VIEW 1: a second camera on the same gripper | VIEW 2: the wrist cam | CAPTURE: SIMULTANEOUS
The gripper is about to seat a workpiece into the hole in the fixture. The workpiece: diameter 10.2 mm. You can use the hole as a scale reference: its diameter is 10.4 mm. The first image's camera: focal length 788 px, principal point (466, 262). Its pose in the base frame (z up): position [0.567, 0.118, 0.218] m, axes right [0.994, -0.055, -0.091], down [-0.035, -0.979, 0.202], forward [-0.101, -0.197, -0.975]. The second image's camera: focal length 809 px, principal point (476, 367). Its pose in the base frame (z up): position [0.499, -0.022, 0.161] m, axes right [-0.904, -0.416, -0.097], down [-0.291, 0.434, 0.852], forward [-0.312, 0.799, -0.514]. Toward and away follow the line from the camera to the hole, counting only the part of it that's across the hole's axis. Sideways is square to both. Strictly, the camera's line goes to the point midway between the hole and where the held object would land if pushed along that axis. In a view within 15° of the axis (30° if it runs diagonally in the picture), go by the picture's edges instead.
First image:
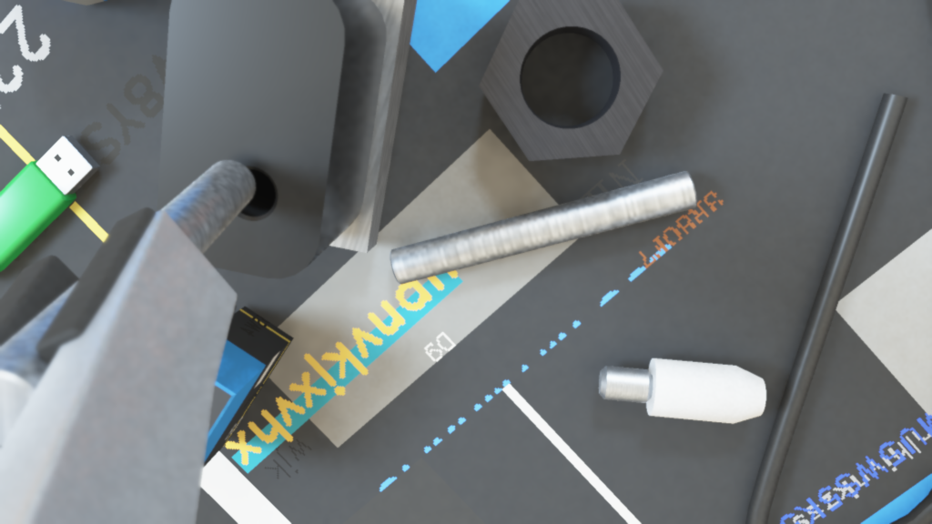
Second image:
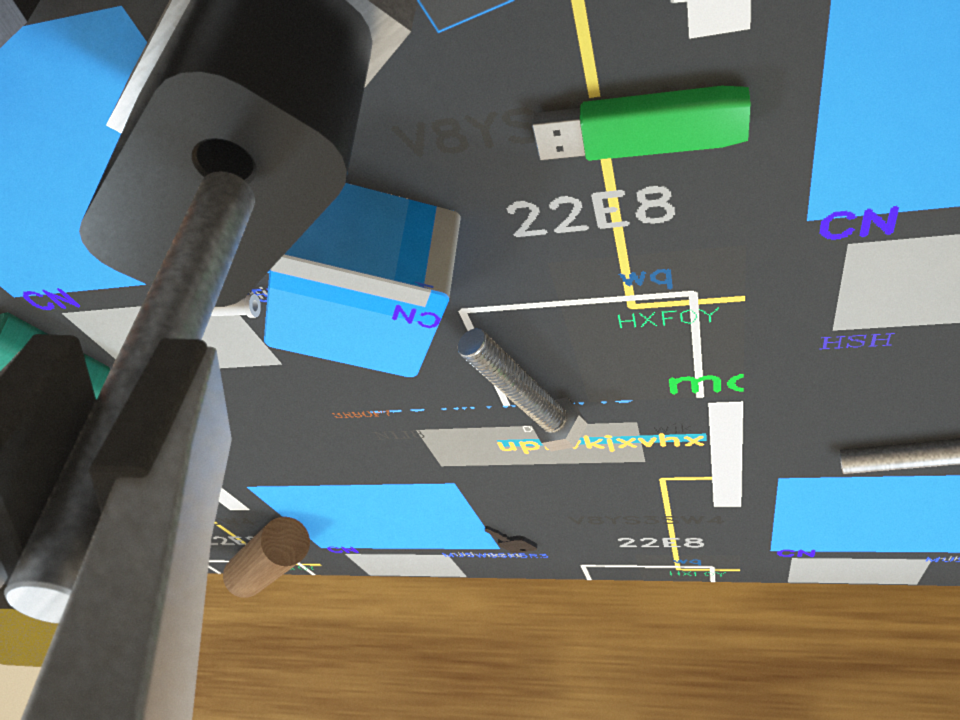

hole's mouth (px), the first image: (250, 193)
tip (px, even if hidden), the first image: (231, 183)
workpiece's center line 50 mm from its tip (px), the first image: (127, 285)
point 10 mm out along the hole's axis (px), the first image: (232, 203)
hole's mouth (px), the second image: (224, 163)
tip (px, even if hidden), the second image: (228, 193)
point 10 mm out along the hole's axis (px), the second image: (211, 201)
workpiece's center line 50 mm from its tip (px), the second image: (140, 394)
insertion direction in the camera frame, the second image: [0.05, -0.82, 0.57]
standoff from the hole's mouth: 4 mm
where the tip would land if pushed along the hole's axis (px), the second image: (232, 179)
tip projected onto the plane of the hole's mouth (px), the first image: (238, 179)
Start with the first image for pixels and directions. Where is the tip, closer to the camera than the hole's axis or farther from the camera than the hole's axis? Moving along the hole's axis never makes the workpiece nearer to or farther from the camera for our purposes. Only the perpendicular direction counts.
farther
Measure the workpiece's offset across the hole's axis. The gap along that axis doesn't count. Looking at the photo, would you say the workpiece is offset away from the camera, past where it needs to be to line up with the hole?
Yes
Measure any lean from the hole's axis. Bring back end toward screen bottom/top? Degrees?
Toward screen top, 8°
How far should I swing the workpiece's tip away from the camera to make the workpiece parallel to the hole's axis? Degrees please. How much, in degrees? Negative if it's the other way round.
0
